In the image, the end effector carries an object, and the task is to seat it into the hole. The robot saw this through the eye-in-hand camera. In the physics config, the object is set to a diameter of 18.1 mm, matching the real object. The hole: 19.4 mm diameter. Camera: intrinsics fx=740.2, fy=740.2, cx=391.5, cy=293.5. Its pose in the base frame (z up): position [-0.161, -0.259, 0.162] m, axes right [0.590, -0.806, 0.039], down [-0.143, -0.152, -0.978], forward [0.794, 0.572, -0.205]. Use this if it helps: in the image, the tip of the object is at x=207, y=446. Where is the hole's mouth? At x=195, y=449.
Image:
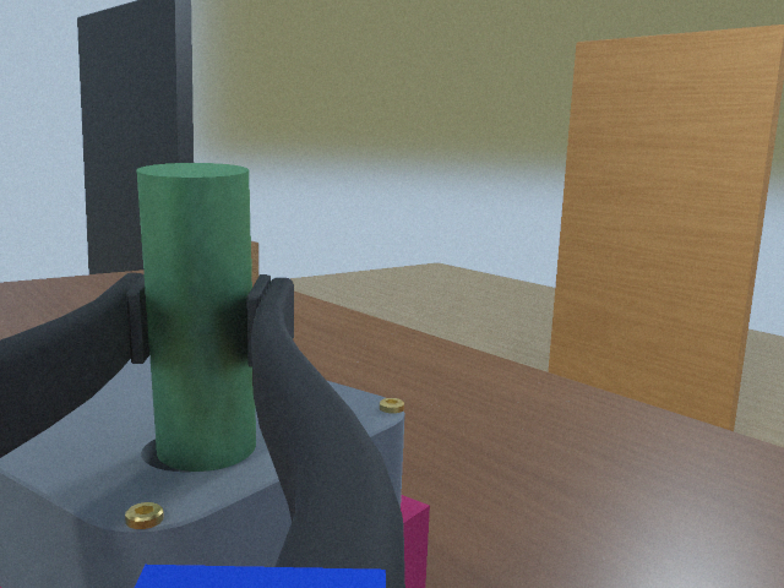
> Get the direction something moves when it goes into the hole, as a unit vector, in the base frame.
[0.00, 0.00, -1.00]
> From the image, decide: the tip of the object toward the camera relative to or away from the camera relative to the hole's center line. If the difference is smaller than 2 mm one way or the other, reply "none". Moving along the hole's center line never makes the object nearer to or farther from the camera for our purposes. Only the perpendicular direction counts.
none
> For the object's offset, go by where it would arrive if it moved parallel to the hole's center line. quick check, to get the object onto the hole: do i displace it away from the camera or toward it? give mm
away from the camera, 1 mm
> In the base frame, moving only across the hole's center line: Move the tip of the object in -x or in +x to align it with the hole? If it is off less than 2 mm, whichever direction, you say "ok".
ok
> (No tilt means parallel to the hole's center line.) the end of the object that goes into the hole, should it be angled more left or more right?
left
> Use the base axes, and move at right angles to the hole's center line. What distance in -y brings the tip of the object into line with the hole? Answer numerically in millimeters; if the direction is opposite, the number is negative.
-2
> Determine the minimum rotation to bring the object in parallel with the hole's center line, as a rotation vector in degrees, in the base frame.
[-3, 4, 0]
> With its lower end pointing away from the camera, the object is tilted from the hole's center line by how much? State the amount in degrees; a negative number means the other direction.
5
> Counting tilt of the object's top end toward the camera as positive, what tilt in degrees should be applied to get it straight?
-5°
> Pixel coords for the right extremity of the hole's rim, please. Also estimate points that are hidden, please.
x=247, y=445
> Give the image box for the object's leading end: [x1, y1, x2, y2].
[156, 424, 255, 471]
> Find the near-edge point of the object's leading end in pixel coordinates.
x=208, y=470
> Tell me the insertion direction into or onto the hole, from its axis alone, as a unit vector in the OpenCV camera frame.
[-0.04, 0.98, 0.20]
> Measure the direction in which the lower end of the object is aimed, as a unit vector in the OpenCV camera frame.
[-0.03, 0.96, 0.29]
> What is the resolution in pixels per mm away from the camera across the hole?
2.2
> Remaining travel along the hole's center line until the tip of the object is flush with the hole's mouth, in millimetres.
1 mm
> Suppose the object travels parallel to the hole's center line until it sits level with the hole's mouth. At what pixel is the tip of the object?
x=207, y=450
